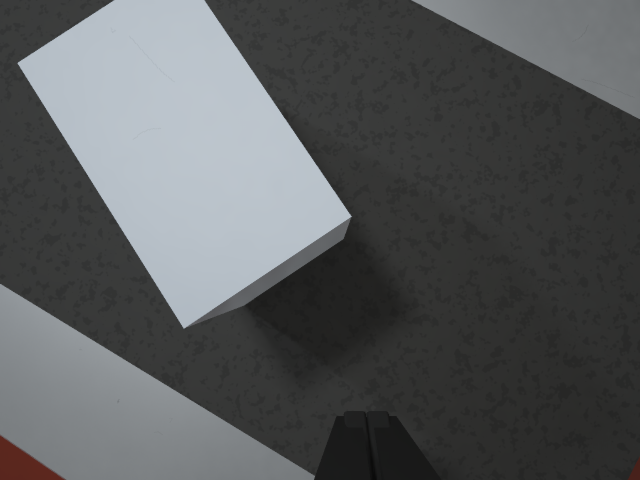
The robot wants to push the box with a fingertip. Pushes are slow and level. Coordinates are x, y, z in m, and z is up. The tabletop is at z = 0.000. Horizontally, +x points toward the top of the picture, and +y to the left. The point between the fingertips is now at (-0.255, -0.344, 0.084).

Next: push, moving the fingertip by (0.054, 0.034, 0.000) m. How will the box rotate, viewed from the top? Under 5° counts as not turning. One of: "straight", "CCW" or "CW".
straight
